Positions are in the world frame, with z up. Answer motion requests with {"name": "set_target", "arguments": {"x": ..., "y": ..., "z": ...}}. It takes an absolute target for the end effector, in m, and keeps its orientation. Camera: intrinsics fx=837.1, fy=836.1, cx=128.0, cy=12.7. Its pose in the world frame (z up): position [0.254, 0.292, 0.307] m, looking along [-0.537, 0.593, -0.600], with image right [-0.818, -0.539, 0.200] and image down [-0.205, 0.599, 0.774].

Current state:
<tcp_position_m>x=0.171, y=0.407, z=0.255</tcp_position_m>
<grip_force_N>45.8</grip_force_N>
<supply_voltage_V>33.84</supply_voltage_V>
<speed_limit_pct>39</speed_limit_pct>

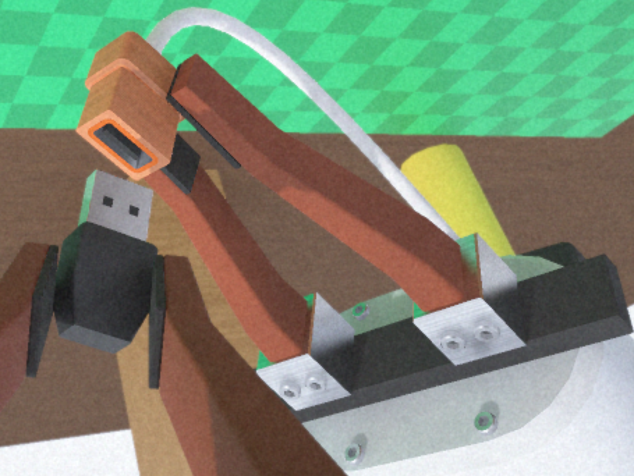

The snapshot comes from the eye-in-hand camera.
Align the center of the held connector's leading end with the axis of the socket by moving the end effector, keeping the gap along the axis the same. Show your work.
Now at x=0.171, y=0.407, z=0.255
Move by x=0.000, y=0.003, z=0.000
x: 0.171 + 0.000 = 0.171
y: 0.407 + 0.003 = 0.410
z: 0.255 + 0.000 = 0.255
Answer: {"name": "set_target", "arguments": {"x": 0.171, "y": 0.410, "z": 0.255}}
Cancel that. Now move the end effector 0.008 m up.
{"name": "set_target", "arguments": {"x": 0.171, "y": 0.407, "z": 0.263}}
